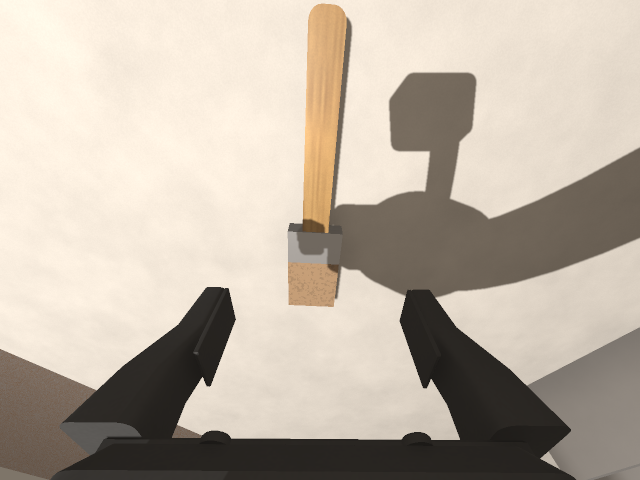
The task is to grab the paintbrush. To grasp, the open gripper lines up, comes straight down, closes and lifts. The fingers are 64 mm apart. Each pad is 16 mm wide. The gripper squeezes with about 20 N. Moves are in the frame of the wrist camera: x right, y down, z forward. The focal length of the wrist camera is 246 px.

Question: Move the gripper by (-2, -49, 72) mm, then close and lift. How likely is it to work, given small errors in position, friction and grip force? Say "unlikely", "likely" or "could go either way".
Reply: likely

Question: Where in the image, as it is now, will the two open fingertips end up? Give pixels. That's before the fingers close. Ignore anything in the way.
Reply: (268, 203) and (364, 204)
